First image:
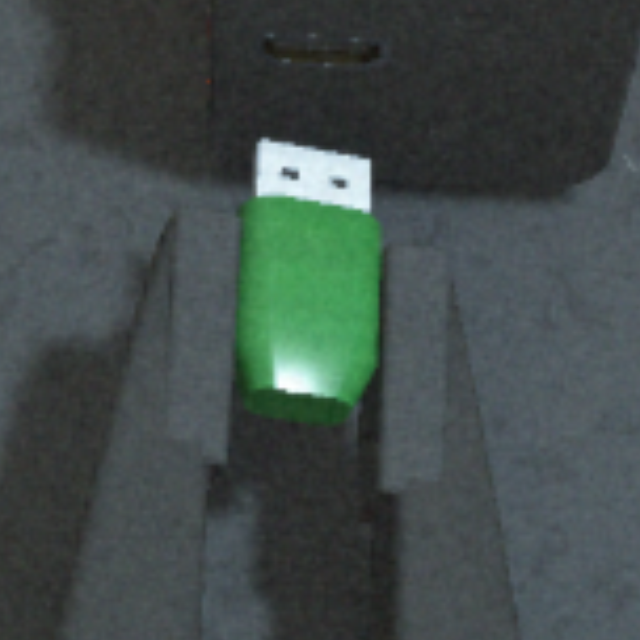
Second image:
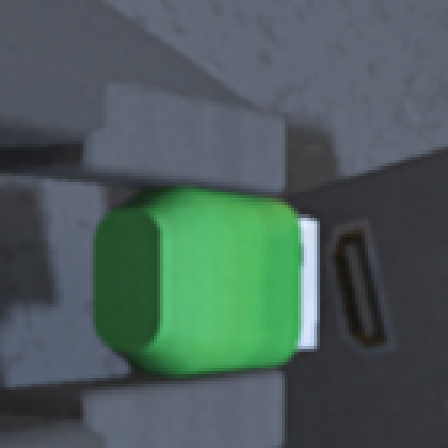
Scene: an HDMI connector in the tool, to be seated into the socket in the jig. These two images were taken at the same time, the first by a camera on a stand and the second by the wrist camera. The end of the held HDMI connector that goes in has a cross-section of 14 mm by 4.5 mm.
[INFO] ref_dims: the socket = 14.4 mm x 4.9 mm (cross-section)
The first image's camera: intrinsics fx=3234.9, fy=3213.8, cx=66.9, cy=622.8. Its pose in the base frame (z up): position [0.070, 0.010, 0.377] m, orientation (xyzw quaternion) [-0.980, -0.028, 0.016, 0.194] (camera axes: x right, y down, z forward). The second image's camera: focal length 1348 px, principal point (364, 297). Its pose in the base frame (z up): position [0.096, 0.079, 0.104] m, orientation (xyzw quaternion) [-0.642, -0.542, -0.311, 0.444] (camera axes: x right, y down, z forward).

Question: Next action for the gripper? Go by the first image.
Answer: Turn the HDMI connector 14° counterclockwise, as seen from its tail end. Move the HDMI connector 0.7 mm right. Then guide it straight in.
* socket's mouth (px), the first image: (321, 52)
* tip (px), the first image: (310, 157)
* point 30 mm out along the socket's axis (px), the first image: (311, 265)
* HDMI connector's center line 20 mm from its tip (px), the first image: (303, 300)
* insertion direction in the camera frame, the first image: [0.07, -0.92, 0.38]
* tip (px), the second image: (299, 283)
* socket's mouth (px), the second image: (357, 289)
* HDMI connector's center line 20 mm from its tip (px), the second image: (208, 281)
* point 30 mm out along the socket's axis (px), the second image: (231, 290)
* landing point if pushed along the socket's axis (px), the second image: (356, 284)
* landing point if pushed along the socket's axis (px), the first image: (316, 51)
